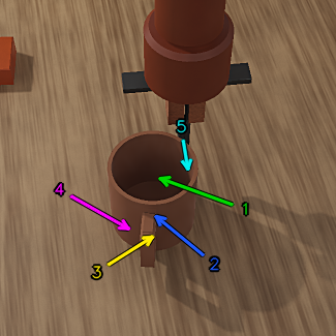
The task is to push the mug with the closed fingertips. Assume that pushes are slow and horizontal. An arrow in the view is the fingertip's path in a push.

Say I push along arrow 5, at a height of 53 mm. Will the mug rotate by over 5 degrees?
Yes.
